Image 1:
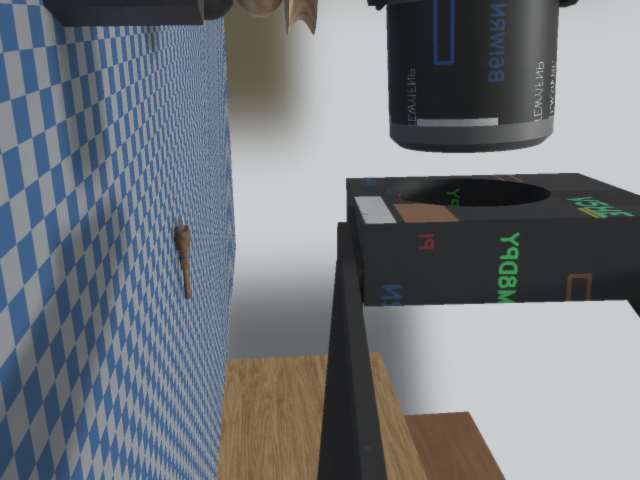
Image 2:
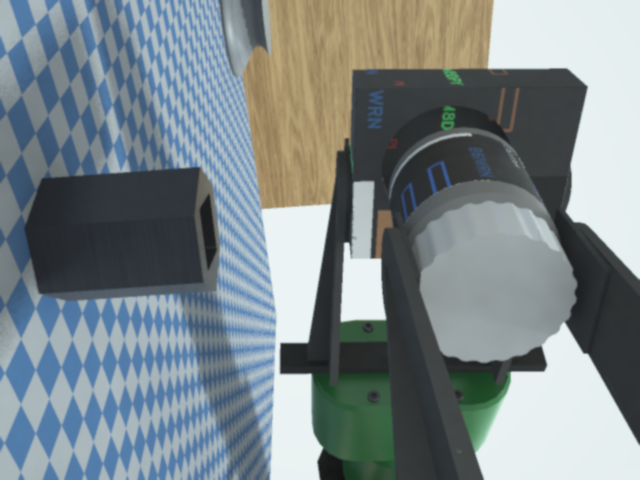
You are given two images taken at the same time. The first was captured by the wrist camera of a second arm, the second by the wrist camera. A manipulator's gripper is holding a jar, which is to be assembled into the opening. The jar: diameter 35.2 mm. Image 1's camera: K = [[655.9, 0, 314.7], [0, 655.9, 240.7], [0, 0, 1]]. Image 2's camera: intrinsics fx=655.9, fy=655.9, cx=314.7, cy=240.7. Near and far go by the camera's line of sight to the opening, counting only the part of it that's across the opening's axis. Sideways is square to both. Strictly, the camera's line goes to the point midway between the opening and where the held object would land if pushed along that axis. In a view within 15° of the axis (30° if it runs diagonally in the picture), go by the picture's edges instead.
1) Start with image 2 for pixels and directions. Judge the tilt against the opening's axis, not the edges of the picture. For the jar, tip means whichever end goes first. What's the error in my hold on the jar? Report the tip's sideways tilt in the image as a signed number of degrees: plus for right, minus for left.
2.6°
